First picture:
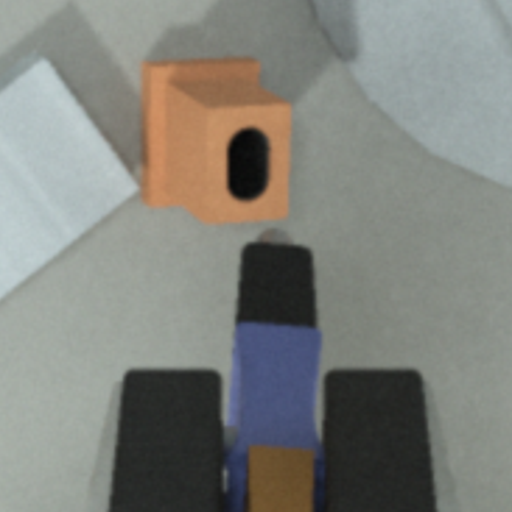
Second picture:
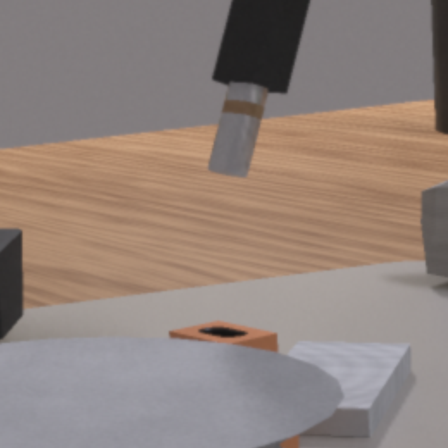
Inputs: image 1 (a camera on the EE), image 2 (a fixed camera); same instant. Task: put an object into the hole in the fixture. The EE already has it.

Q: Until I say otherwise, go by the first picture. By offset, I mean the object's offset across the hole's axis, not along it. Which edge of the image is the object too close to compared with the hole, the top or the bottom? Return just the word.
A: bottom

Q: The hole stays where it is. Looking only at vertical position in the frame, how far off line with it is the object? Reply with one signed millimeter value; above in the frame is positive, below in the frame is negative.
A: -4.6 mm

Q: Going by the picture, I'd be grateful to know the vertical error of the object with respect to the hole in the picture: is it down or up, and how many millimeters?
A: Down, 4.6 mm

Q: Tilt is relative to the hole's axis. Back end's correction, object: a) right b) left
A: a

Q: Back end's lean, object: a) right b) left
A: b

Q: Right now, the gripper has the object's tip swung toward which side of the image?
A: Right

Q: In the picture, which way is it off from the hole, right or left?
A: left

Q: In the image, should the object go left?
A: No
